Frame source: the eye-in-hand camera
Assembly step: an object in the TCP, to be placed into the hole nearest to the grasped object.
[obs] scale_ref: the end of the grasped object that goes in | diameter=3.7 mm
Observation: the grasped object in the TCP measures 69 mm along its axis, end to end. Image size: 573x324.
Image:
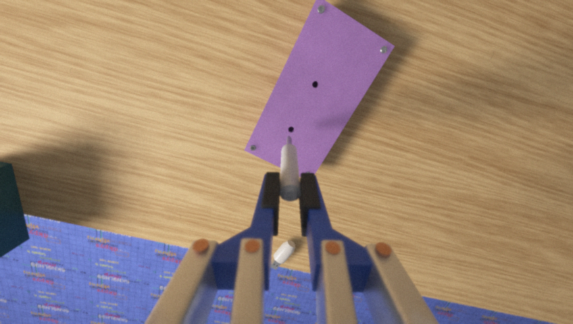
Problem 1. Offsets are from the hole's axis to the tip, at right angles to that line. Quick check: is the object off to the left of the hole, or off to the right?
It's off to the left.
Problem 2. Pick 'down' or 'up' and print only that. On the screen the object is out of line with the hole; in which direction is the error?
down
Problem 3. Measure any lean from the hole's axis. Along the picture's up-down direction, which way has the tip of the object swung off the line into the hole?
Upward
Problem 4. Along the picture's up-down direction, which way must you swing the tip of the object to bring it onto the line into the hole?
Downward
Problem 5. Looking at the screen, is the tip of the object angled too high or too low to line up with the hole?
Too high
